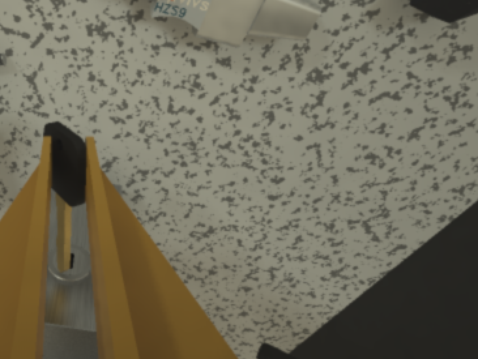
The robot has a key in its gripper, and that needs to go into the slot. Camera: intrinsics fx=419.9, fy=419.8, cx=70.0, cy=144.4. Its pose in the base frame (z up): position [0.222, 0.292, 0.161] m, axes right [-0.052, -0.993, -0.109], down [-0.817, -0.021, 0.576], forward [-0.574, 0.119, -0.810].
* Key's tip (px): x=62, y=270
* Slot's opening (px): x=69, y=260
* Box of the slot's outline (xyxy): [64, 252, 74, 269]
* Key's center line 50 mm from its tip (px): x=64, y=143
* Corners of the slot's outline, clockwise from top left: x=66, y=252, x=74, y=253, x=72, y=269, x=64, y=268
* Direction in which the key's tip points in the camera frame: [-0.02, 0.91, 0.42]
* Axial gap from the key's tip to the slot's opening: 2.0 mm
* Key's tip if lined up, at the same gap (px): x=70, y=257
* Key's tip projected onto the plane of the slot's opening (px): x=62, y=273
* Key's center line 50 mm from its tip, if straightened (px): x=71, y=160

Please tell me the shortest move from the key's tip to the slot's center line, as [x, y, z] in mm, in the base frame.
[-0.3, -2.1, -6.1]

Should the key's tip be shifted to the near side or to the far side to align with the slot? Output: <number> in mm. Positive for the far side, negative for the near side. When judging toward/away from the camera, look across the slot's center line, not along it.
6.0

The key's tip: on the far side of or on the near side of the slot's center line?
Near side

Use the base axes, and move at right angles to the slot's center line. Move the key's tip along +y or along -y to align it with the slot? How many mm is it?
-y, 2.1 mm

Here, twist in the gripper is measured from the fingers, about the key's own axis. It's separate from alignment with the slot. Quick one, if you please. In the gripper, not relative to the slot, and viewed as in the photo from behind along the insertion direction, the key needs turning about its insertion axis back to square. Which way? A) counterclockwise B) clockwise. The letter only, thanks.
B

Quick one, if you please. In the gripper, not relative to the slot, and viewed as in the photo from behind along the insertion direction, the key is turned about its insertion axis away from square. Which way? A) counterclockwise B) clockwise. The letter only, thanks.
A

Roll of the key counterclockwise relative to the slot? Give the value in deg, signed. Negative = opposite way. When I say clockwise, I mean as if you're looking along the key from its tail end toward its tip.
34.8

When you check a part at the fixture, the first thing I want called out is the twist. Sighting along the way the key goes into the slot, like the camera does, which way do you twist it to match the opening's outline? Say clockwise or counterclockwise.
clockwise

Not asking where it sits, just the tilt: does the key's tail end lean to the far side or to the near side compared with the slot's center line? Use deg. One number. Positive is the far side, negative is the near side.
10.8

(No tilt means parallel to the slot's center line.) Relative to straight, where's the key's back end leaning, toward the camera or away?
It's leaning away from the camera.

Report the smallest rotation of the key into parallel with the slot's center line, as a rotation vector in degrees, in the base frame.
[-1, -11, -4]

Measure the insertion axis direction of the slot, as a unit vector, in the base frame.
[-0.99, 0.12, 0.00]

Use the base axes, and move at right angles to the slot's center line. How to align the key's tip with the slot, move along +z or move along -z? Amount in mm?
-z, 6.1 mm

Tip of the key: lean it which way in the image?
Left

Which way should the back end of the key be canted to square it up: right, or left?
It should be canted right.
